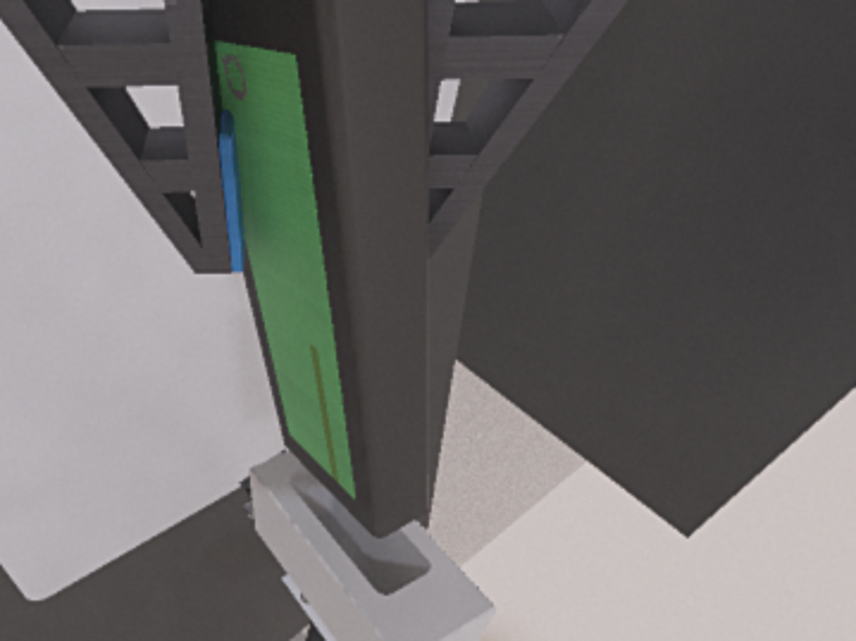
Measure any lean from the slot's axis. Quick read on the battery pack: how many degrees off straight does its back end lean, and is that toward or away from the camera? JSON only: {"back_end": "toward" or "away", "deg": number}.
{"back_end": "away", "deg": 5}
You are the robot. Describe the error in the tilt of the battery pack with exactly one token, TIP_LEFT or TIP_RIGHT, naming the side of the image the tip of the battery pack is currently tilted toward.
TIP_RIGHT
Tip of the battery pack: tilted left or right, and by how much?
Right by 10°
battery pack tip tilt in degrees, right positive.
10
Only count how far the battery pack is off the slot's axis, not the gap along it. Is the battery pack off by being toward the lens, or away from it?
Away from the lens, 2.1 mm.
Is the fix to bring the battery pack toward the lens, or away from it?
Toward the lens, 2.1 mm.
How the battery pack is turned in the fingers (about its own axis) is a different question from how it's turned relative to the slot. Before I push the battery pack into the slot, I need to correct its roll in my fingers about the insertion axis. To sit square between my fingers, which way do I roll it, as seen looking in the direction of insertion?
Clockwise
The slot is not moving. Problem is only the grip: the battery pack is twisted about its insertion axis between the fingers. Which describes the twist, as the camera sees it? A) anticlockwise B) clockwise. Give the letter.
A
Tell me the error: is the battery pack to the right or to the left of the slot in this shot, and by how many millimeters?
To the left, 1.8 millimeters
